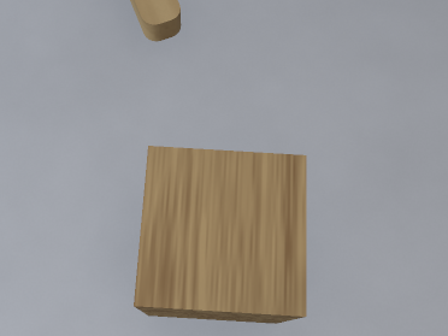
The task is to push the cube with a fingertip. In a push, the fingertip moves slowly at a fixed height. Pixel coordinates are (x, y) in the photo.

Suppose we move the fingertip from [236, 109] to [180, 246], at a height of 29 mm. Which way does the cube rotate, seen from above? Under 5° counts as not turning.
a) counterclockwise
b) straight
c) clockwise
a
